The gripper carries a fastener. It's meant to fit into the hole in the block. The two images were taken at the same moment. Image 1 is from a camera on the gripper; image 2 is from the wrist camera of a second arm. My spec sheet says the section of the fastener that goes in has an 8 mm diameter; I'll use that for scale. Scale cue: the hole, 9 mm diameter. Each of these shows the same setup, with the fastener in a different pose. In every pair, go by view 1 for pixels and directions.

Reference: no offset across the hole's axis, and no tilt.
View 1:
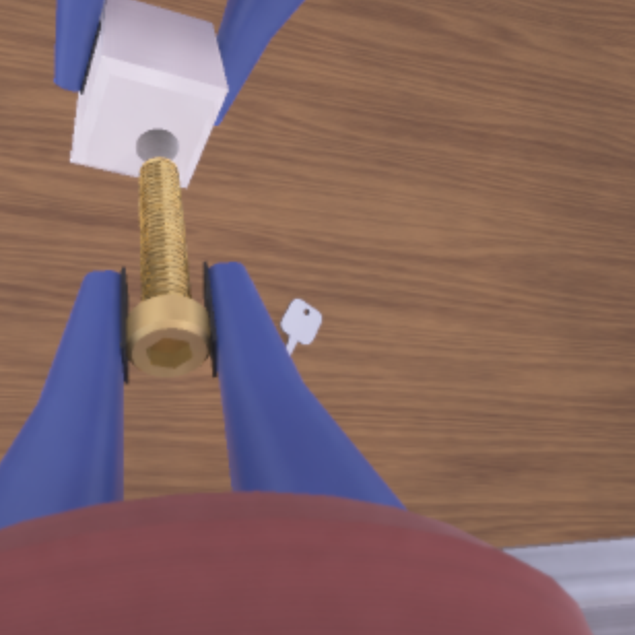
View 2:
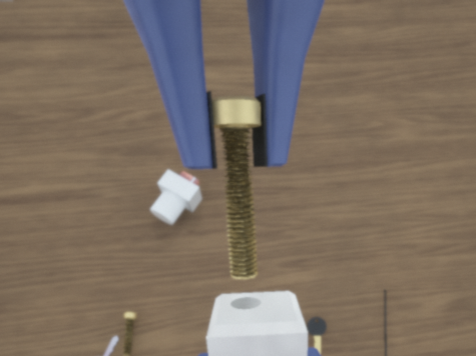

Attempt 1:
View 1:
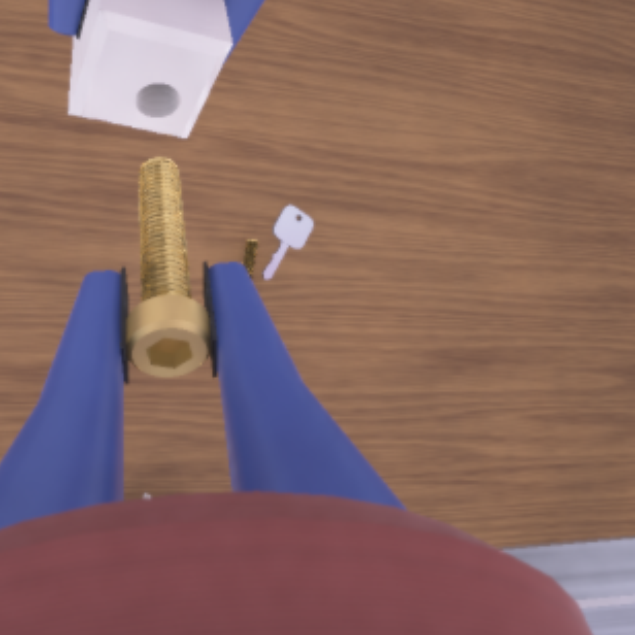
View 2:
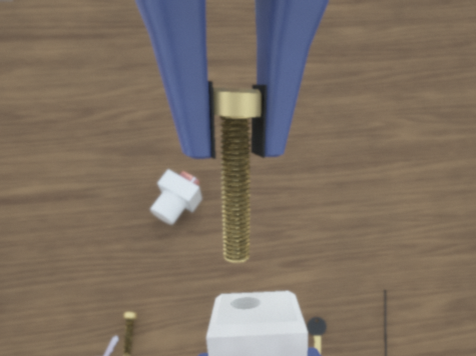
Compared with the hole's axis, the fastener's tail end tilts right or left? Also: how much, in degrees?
0°
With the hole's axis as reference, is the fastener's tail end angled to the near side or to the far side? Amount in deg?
Near side, 10°
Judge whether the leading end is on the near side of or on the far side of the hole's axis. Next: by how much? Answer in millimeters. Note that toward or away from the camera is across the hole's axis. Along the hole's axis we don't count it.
Far side, 8.2 mm

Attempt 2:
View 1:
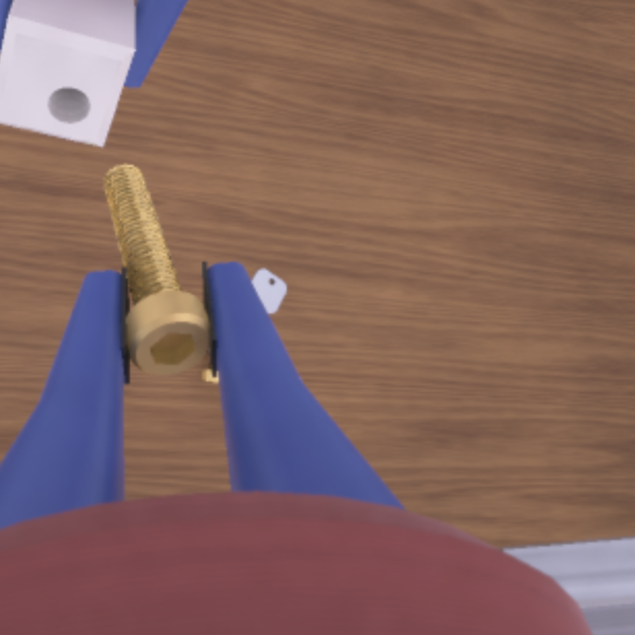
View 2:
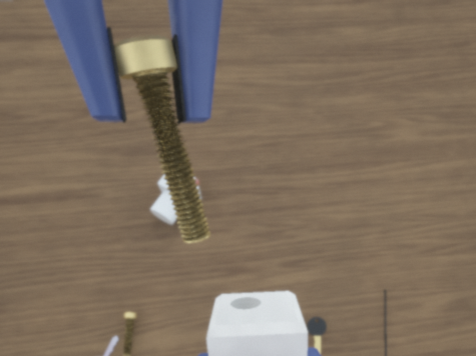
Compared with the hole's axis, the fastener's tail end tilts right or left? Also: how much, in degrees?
Right, 9°
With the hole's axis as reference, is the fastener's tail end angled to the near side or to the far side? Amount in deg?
Near side, 5°
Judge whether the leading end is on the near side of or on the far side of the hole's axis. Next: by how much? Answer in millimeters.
Far side, 3.6 mm

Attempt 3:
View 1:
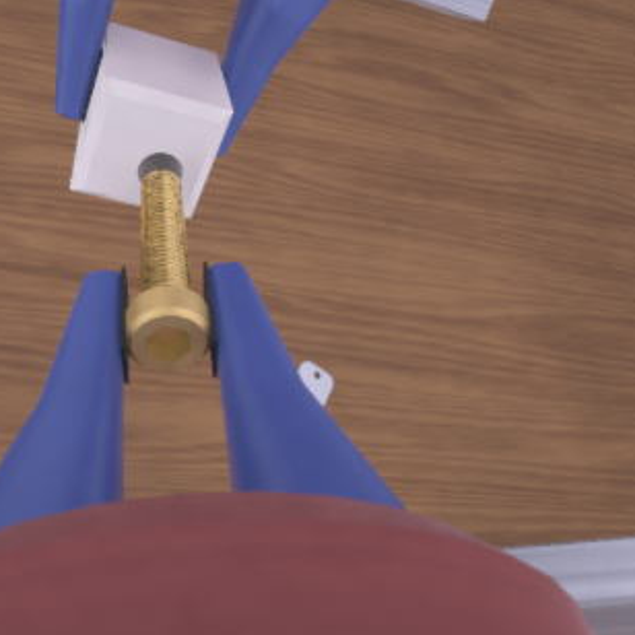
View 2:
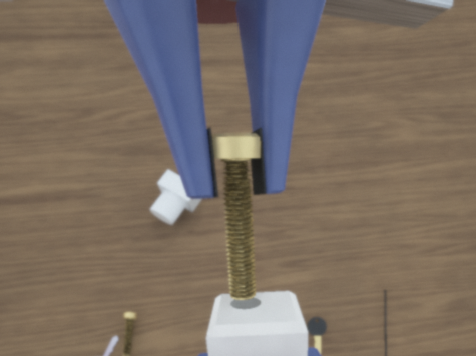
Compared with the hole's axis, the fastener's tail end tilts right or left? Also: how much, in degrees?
0°
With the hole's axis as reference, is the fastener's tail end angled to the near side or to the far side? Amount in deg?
Near side, 1°
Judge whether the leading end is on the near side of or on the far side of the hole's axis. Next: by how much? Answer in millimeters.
Far side, 2.2 mm
